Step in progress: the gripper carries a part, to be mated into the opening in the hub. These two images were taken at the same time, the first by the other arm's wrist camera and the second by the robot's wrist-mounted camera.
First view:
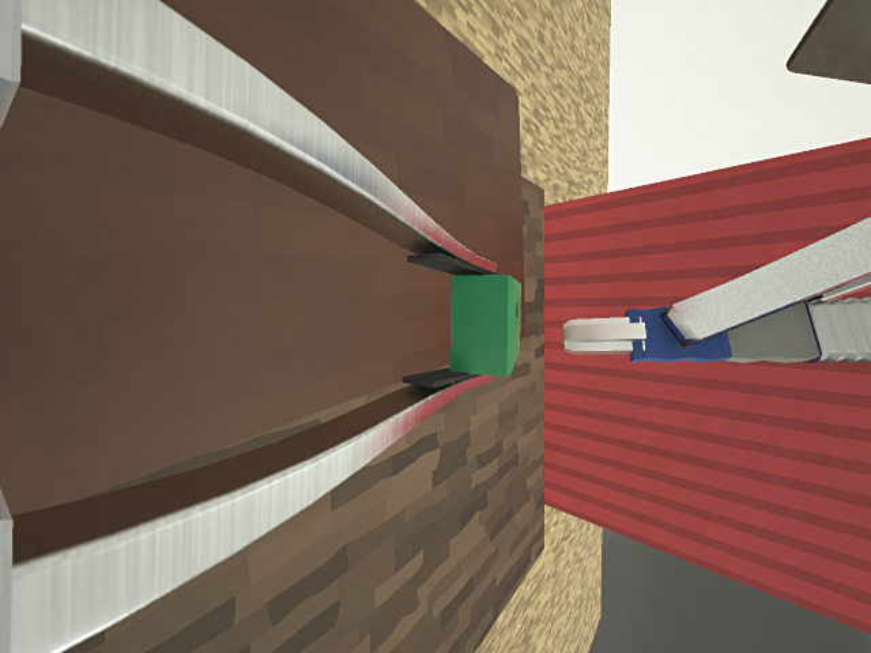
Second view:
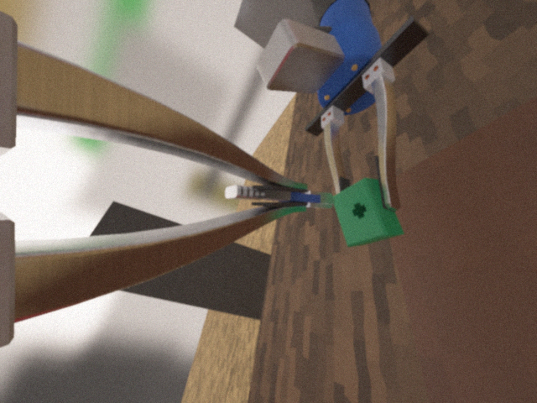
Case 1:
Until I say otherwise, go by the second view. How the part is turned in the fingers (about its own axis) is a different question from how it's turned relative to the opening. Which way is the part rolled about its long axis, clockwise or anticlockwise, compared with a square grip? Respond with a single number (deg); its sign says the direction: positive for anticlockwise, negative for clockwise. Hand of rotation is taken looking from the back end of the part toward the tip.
4

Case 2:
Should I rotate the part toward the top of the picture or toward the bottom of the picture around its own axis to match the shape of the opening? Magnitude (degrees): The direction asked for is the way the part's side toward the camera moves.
23° up

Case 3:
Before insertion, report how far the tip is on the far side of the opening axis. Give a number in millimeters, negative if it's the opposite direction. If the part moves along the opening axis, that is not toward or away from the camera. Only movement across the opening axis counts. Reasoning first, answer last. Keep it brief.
The second view: tip at (330, 201), opening at (359, 210)
The first view: tip at (563, 337), opening at (517, 310)
Let g be the gap along the axis, d the offset away from the second view's camera, and s the offset downward in the second view
s ≈ -5.8 mm
In the second view it looks 17.3 mm out along the axis: 0.59 g + 0.81 d + 0.03 s = 17.3
In the first view it looks 14.0 mm out along the axis: 1.0 g - 0.03 d + 0.07 s = 14.0
Solving: g = 14.7 mm, d = 10.8 mm
Answer: 10.8

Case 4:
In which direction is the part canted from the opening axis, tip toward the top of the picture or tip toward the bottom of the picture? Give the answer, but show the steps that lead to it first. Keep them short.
Tip at (330, 201)
50 mm back along its center line: (267, 195)
If it were straight, that would be at (264, 198)
The difference has a component of 3.3 px toward the top of the picture
At about 1.86 px/mm, that's 3.3 / 1.86 = 1.8 mm
Its back end leans asin(1.8 / 50) = 2° that way, so its tip points toward the bottom of the picture
Answer: Down

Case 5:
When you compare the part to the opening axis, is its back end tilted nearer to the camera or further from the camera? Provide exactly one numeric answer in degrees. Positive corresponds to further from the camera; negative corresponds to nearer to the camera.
-3

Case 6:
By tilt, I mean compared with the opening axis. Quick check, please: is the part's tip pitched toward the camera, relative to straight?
No
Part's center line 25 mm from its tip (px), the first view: (659, 335)
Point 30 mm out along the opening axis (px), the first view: (614, 311)
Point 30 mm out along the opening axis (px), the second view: (325, 210)
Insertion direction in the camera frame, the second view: [0.87, 0.03, 0.49]
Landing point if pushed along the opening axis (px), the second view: (345, 201)
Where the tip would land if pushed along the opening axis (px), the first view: (514, 335)
